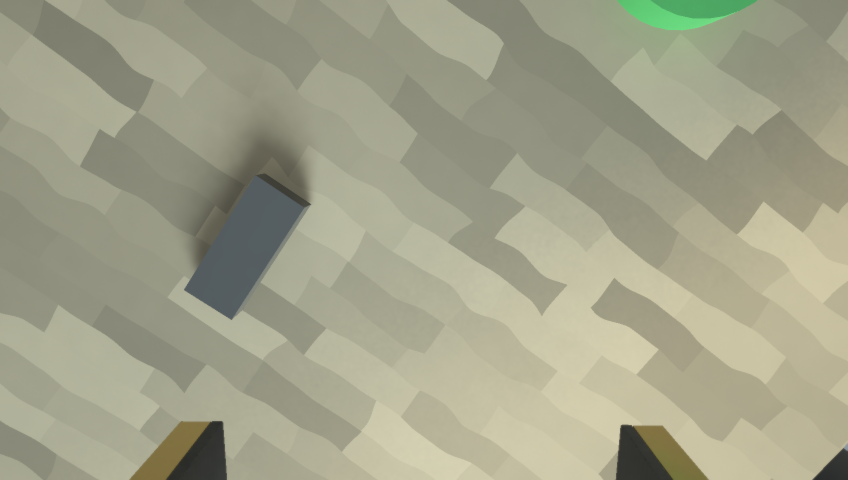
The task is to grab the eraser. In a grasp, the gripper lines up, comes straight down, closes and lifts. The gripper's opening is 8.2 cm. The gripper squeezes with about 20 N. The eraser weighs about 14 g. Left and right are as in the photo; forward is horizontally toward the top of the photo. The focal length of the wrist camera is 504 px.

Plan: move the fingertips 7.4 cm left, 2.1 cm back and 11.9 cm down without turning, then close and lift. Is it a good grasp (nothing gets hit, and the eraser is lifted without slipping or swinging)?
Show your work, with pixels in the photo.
Open fingertips: [168, 339] and [350, 341]
Their height above the table: 0.3 cm
Way in: clear.
Between the pads: nothing. They close 0.4 cm to the side of it.
Answer: No

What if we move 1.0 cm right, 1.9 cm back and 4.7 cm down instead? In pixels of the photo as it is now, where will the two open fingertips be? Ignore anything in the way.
[323, 422] and [589, 424]
